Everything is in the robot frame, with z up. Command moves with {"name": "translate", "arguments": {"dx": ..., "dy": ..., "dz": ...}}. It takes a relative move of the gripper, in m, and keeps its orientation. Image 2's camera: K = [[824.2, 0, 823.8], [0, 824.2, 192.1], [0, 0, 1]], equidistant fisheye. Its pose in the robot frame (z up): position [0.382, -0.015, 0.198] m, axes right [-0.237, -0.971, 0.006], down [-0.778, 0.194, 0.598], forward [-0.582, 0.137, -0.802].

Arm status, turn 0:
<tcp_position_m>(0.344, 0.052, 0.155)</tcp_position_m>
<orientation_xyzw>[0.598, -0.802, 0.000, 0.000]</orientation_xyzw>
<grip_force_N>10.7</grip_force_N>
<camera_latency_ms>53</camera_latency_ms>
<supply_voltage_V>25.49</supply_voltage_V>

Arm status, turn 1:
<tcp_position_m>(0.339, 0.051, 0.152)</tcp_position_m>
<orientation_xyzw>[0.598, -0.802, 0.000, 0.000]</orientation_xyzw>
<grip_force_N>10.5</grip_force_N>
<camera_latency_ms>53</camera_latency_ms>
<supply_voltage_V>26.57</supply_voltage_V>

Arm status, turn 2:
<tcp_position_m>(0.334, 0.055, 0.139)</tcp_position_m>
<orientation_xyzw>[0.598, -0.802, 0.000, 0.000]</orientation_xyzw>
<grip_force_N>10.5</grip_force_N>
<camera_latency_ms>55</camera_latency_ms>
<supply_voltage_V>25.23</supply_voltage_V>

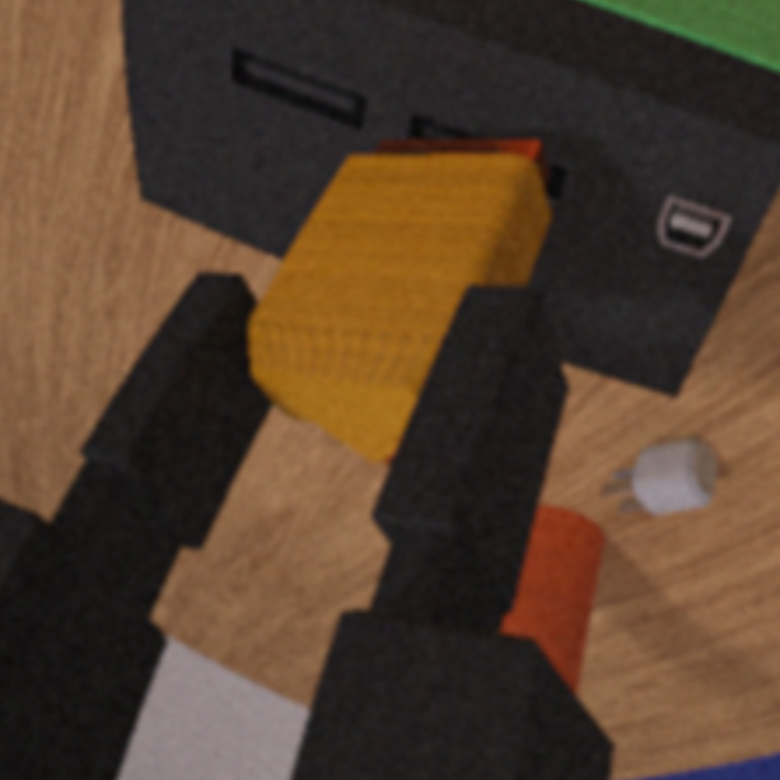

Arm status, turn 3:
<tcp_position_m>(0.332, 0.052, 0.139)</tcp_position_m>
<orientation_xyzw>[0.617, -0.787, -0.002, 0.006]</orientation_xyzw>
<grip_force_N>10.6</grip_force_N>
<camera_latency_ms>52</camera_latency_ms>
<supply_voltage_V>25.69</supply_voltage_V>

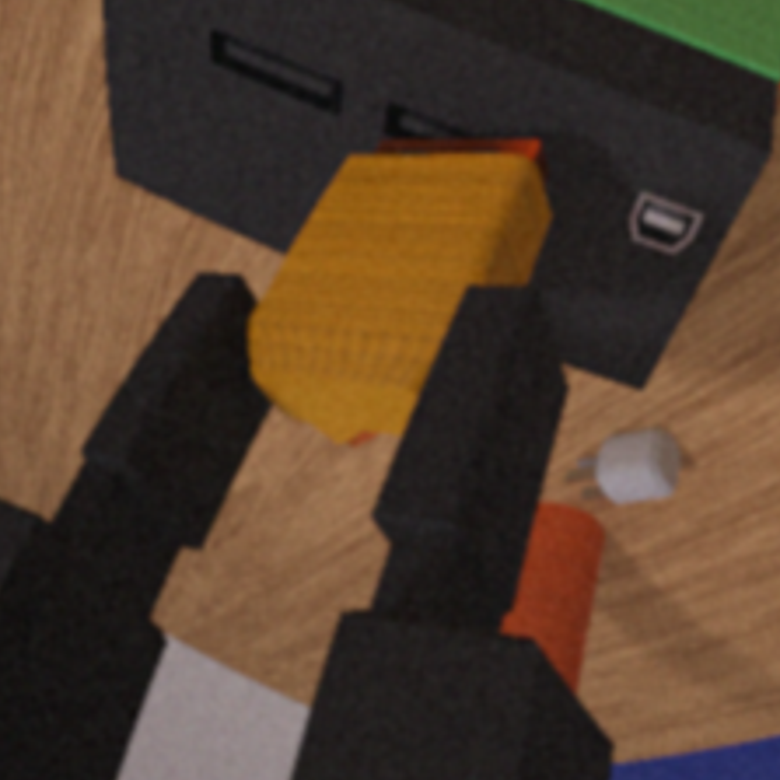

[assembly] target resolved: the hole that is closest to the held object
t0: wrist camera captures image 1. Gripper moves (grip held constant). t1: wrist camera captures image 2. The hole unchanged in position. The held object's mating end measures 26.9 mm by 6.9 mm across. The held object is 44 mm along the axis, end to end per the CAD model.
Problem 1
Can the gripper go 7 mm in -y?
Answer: {"name": "translate", "arguments": {"dx": 0.000, "dy": -0.007, "dz": 0.000}}

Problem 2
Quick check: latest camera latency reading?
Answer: 52 ms

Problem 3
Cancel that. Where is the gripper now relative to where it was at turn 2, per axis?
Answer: (-0.002, -0.003, 0.000)
